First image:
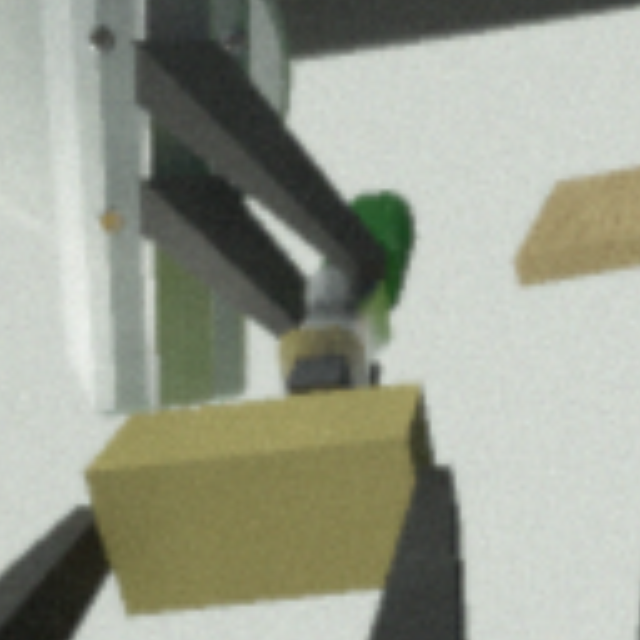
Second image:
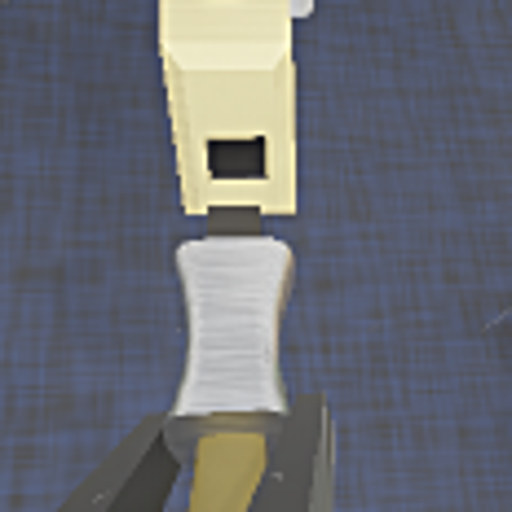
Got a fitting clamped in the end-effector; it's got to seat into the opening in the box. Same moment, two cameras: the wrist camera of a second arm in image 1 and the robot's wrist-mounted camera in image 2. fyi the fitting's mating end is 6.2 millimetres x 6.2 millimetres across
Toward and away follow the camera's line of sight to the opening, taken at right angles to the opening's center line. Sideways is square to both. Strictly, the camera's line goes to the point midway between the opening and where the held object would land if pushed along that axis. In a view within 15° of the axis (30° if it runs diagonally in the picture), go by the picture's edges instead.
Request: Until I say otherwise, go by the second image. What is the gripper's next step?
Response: Turn the fitting 2° clockwise, as seen from its rear end. Move the fitting 2.5 mm away from the camera. Then slide it straight in.
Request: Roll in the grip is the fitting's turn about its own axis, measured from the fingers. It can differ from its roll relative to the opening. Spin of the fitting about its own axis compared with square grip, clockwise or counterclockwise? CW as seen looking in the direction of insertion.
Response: clockwise
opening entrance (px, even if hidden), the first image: (316, 456)
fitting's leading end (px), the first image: (316, 406)
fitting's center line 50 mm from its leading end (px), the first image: (364, 271)
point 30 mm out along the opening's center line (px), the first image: (359, 357)
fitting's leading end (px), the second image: (236, 222)
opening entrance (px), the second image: (237, 158)
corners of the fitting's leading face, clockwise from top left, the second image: (207, 205), (259, 204), (264, 239), (213, 240)
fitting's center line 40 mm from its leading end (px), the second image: (230, 505)
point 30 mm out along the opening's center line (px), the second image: (242, 339)
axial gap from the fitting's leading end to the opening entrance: 13.9 mm
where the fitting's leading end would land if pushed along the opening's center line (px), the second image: (234, 144)
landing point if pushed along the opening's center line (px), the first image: (292, 457)
